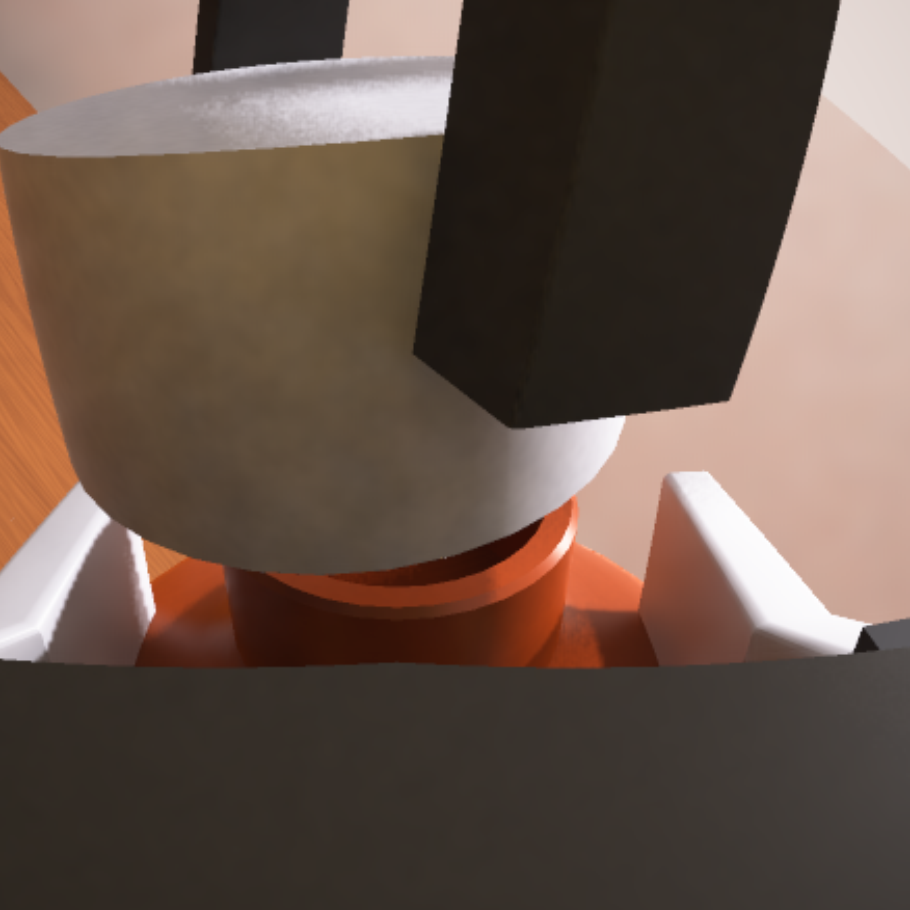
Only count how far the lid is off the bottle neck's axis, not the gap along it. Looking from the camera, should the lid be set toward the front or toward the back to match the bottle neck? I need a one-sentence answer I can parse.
It should be set toward the back.
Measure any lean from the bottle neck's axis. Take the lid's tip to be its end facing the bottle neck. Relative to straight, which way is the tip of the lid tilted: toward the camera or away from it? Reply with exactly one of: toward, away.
away
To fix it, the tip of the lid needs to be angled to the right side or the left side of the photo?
It needs to be angled to the left side.
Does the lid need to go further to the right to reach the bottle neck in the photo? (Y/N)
Y
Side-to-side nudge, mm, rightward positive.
4 mm
